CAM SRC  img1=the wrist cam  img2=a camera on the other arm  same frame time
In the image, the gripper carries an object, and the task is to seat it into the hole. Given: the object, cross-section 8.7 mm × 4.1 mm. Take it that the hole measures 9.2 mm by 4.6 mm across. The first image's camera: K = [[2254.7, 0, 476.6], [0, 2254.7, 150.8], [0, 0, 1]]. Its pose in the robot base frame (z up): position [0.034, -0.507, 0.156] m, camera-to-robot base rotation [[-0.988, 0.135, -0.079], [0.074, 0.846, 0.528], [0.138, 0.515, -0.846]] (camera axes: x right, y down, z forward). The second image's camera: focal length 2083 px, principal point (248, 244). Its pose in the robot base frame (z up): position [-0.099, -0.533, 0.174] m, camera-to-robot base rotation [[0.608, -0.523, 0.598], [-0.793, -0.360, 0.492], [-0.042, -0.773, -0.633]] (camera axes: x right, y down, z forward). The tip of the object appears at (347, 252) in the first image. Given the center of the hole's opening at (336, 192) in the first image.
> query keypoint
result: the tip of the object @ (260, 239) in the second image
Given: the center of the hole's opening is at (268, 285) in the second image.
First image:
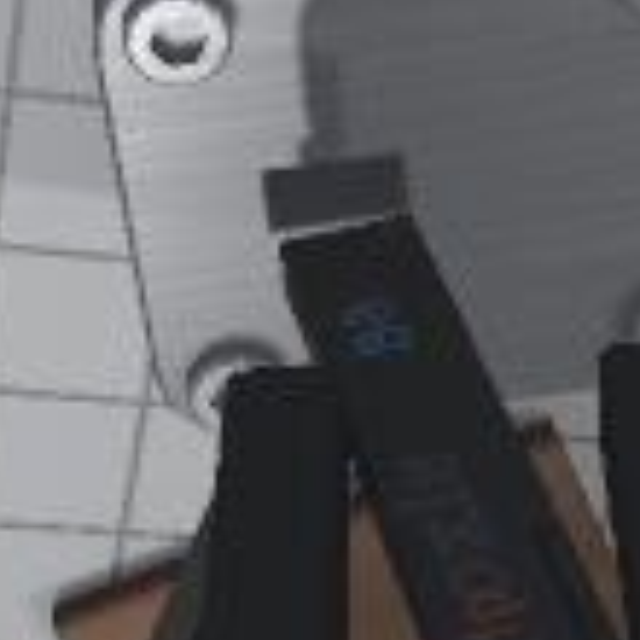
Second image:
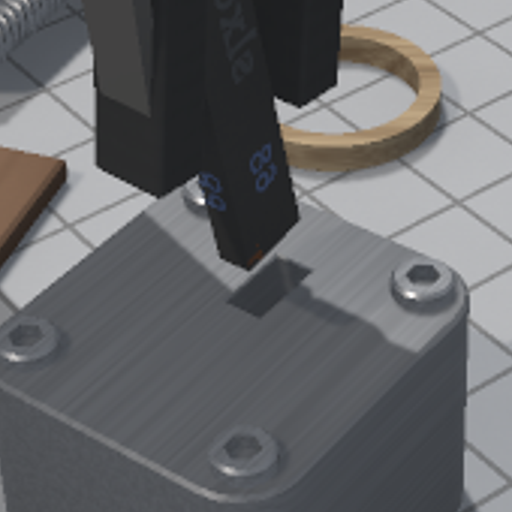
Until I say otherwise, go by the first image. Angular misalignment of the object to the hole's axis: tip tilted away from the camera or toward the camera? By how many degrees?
Toward, 3.0°
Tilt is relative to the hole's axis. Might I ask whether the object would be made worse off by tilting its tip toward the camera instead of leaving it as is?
Yes
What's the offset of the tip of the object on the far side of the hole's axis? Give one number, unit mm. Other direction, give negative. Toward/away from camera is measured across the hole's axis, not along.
0.8
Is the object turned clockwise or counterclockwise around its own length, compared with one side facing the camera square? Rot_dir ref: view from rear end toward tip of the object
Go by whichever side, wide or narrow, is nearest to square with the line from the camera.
Clockwise
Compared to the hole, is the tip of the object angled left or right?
Left.
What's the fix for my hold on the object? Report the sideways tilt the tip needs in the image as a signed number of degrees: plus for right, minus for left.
8.8°
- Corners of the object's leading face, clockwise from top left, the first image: (278, 241), (410, 213), (414, 264), (284, 292)
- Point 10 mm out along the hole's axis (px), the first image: (350, 277)
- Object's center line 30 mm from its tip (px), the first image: (486, 568)
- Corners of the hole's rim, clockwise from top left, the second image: (225, 300), (277, 254), (311, 270), (260, 316)
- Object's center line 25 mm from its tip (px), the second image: (216, 57)
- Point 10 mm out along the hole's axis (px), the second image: (265, 211)
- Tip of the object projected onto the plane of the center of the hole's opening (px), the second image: (262, 283)
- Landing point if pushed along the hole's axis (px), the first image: (339, 202)
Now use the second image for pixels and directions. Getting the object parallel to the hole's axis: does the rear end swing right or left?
Right
